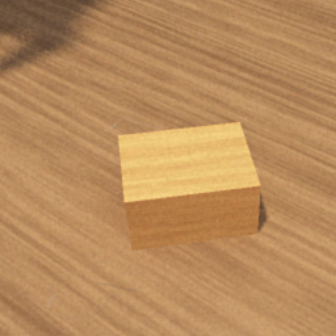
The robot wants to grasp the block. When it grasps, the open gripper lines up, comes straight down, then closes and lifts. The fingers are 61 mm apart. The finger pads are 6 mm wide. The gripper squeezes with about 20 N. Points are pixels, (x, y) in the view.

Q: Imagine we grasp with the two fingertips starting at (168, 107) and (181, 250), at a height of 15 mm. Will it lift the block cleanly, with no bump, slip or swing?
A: Yes
